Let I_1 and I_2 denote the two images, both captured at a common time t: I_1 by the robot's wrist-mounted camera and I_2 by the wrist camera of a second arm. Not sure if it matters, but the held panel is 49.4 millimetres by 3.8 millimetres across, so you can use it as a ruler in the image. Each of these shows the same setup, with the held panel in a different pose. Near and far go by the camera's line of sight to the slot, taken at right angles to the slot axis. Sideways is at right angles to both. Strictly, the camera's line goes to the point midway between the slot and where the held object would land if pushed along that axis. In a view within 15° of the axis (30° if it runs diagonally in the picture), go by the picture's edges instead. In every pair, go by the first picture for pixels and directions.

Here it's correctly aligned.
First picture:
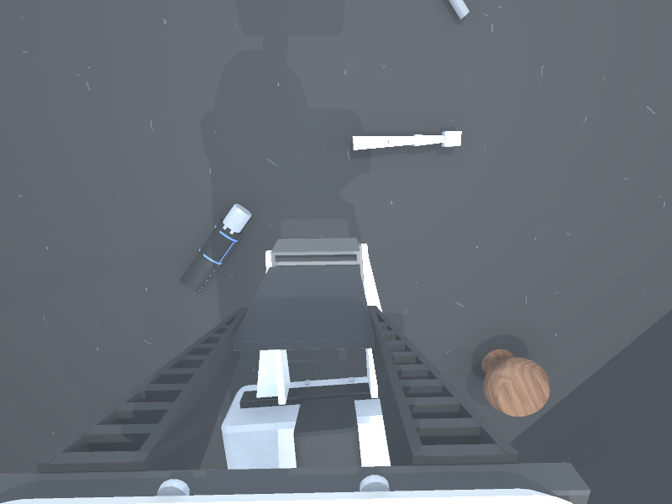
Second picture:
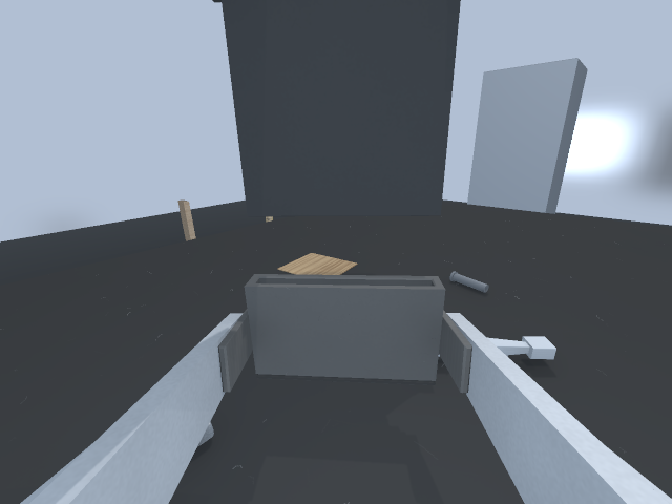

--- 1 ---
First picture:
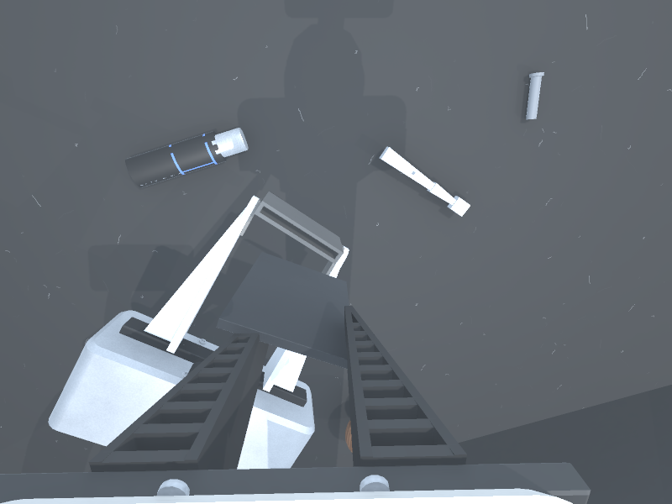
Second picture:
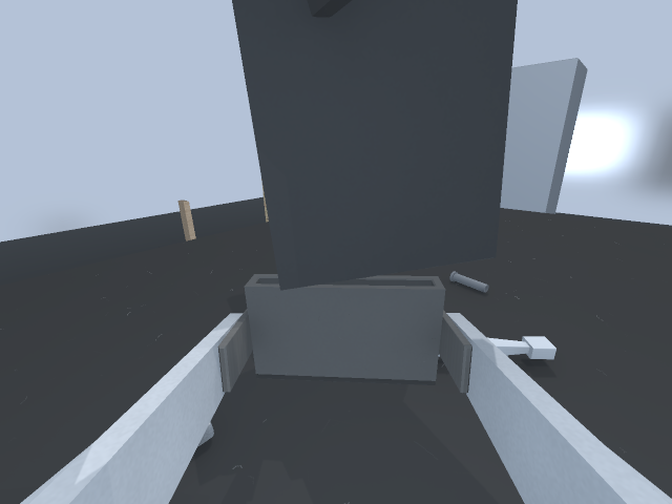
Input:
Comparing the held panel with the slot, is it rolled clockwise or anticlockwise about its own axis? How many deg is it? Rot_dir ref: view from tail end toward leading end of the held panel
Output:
14° anticlockwise

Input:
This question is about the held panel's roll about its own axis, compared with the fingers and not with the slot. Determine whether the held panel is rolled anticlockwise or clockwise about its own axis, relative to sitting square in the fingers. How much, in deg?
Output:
22° clockwise
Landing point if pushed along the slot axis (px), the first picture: (304, 263)
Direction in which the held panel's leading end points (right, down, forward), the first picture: [-0.01, -0.31, 0.95]

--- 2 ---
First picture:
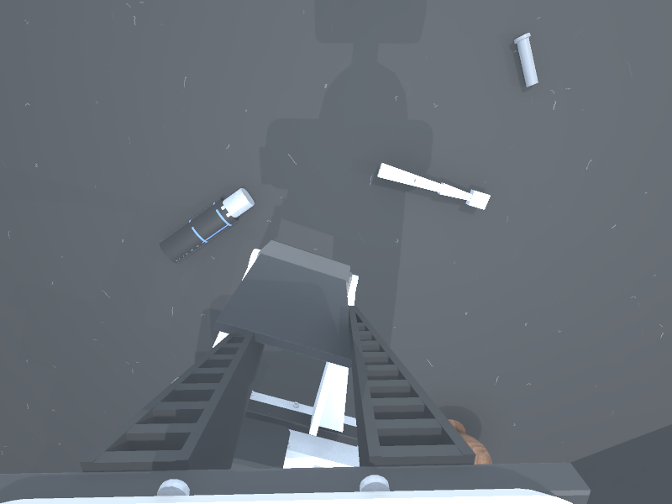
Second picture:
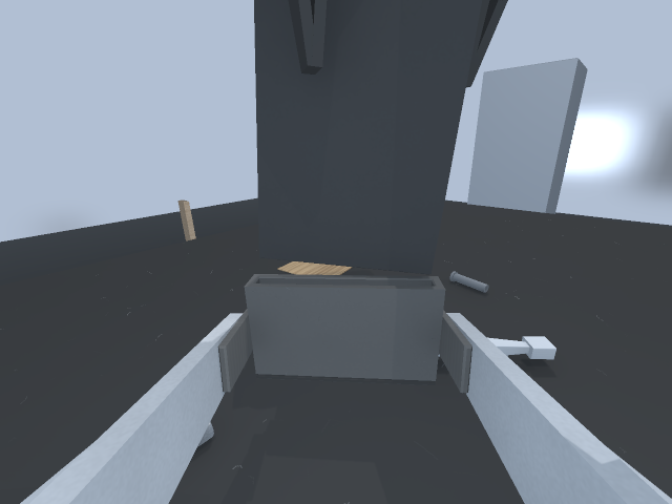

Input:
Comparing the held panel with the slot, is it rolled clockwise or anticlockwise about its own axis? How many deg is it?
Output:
1° clockwise

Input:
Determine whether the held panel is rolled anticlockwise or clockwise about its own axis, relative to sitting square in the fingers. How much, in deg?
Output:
20° clockwise
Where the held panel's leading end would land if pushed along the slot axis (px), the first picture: (303, 267)
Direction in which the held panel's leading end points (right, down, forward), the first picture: [-0.01, -0.31, 0.95]

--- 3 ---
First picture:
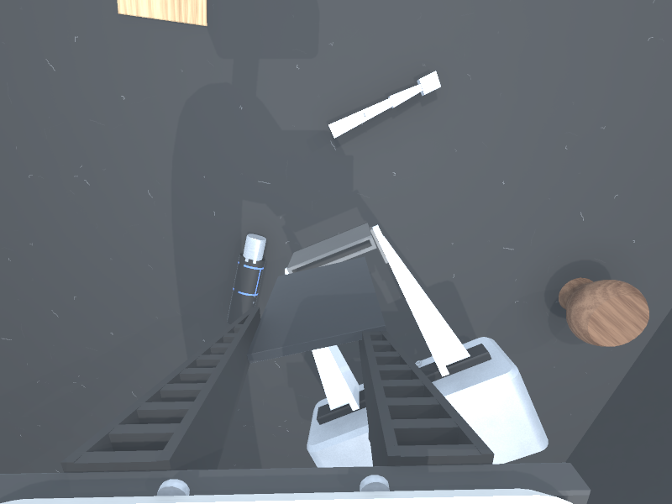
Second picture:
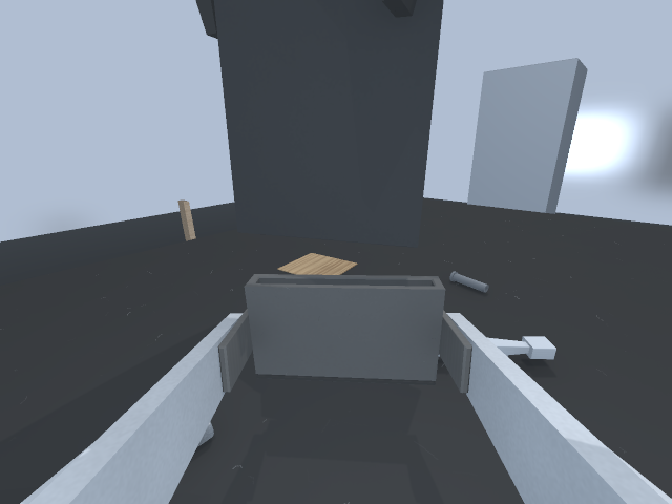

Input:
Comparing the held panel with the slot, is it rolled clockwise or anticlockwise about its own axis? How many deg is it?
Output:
10° clockwise

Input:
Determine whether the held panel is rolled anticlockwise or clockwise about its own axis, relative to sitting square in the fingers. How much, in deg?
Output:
13° anticlockwise
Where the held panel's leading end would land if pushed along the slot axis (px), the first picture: (323, 261)
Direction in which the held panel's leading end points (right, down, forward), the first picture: [-0.01, -0.31, 0.95]
